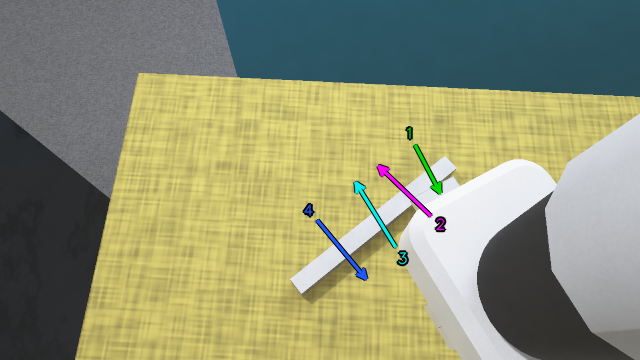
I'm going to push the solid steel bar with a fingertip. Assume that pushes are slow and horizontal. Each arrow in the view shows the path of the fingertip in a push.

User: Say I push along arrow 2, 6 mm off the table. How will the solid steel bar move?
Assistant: It slides, and turns counterclockwise by about 35° (seen from above).
